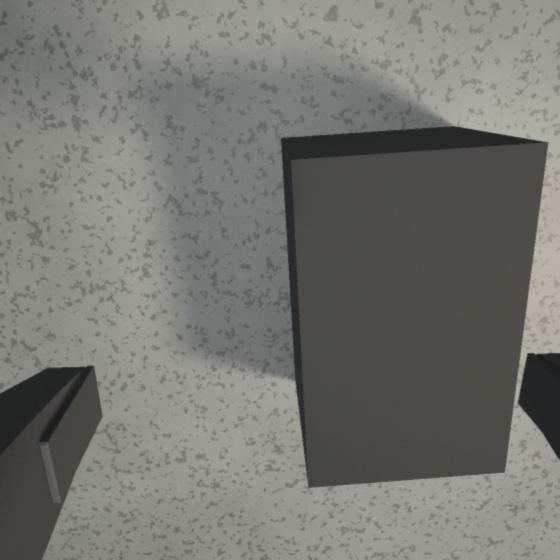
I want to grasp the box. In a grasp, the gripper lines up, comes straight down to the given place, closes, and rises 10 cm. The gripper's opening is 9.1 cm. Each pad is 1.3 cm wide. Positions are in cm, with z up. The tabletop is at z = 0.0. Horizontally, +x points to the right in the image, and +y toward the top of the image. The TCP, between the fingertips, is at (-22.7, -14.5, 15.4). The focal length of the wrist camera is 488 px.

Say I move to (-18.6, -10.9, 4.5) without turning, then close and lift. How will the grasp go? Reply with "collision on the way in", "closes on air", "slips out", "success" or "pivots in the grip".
success

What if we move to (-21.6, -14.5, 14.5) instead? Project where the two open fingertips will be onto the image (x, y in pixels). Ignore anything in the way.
(160, 368) and (550, 357)

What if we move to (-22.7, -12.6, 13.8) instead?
(109, 282) and (501, 273)
